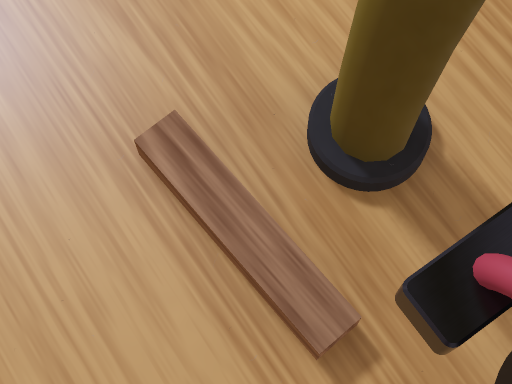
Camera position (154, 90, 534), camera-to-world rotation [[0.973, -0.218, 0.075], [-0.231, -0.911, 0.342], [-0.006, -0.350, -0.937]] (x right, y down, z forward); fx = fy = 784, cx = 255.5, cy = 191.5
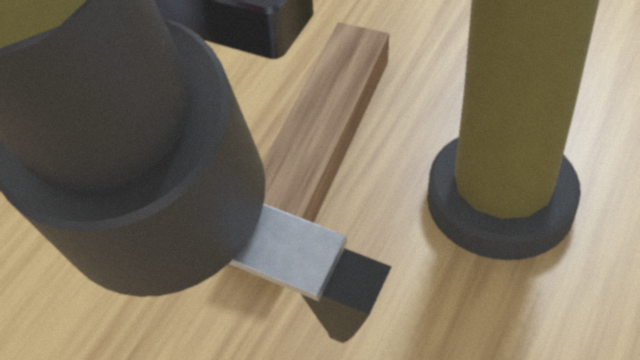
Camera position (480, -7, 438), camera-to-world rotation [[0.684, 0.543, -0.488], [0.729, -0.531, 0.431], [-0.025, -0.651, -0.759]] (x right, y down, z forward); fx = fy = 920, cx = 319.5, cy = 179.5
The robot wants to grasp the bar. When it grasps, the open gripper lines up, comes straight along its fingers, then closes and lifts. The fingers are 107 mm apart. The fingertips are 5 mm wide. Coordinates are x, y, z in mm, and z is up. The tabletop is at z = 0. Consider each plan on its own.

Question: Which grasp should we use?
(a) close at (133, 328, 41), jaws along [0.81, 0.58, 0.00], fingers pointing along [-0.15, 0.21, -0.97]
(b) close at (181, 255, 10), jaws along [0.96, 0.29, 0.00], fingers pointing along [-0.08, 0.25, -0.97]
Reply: (b)
